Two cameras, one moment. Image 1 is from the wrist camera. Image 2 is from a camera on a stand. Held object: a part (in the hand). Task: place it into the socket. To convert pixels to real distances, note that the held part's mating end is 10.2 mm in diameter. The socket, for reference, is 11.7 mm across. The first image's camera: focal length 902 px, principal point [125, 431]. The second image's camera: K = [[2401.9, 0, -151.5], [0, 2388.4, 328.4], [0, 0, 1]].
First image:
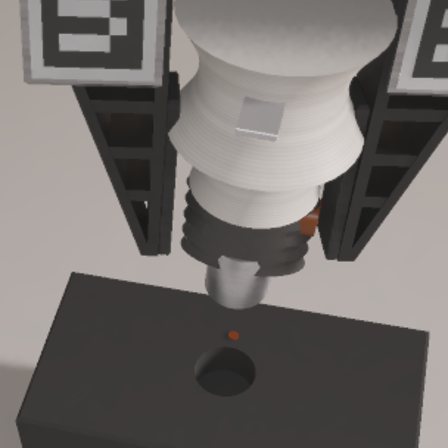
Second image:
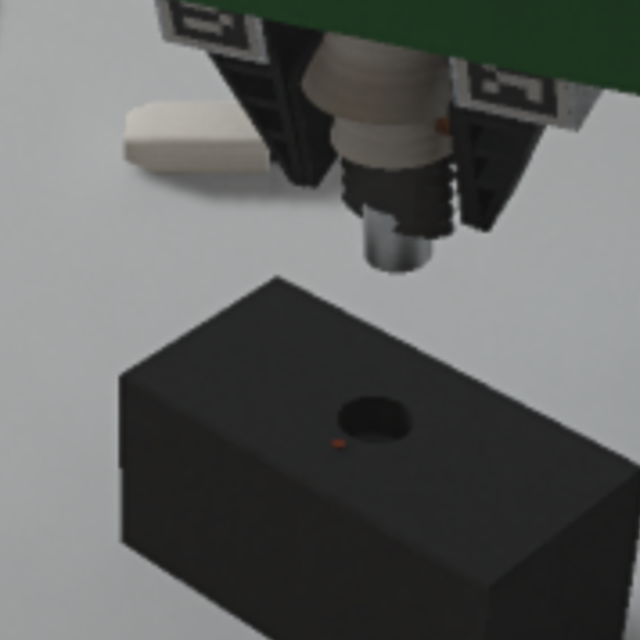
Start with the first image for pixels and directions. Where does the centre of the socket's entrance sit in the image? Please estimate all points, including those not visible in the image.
[224, 371]
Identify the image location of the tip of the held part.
[236, 286]
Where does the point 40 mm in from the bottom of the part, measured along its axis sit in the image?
[275, 64]
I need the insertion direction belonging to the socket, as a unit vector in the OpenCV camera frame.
[0.04, 0.53, 0.85]
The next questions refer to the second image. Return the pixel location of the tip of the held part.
[397, 254]
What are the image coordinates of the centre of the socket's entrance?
[375, 419]
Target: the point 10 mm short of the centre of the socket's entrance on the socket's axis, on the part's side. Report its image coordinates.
[378, 368]
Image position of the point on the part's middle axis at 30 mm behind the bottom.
[395, 81]
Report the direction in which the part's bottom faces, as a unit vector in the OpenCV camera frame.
[0.15, 0.80, 0.59]
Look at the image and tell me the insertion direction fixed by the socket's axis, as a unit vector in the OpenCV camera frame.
[0.08, 0.80, 0.60]
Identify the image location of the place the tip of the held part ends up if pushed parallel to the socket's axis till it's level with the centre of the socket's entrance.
[387, 405]
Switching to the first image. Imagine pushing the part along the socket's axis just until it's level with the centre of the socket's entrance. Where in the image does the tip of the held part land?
[226, 388]
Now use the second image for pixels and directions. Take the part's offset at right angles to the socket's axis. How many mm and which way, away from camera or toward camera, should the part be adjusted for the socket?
3.7 mm toward the camera.
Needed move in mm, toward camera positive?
3.7 mm
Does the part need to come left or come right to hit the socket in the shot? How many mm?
Left, 1.6 mm
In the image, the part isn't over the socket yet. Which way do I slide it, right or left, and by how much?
Left, 1.6 mm
